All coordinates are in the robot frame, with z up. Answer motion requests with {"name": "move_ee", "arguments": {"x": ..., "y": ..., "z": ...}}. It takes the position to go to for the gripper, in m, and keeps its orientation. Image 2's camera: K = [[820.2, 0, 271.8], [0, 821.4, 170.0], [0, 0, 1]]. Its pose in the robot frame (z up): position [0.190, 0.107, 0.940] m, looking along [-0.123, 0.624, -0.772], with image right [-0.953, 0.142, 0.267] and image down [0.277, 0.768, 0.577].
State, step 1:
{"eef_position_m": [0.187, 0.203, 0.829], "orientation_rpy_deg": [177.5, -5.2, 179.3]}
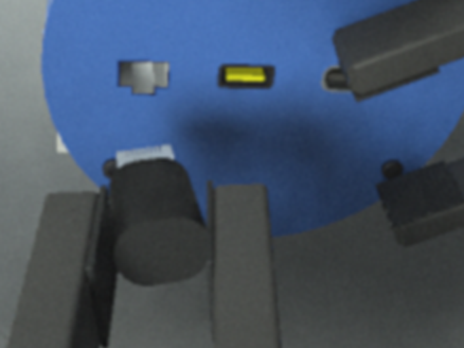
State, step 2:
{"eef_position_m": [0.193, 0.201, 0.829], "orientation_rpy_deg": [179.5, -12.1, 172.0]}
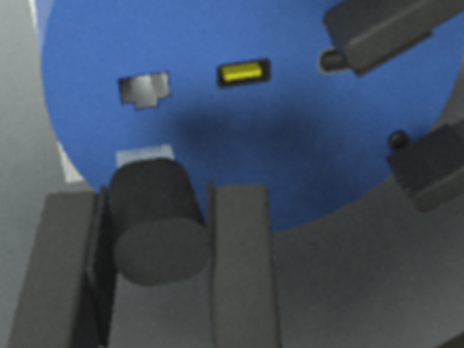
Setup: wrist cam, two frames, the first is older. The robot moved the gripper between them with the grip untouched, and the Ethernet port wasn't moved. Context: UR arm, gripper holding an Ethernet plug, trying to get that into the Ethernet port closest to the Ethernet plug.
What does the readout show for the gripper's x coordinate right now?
0.193
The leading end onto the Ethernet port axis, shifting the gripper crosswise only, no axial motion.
{"name": "move_ee", "arguments": {"x": 0.189, "y": 0.204, "z": 0.829}}
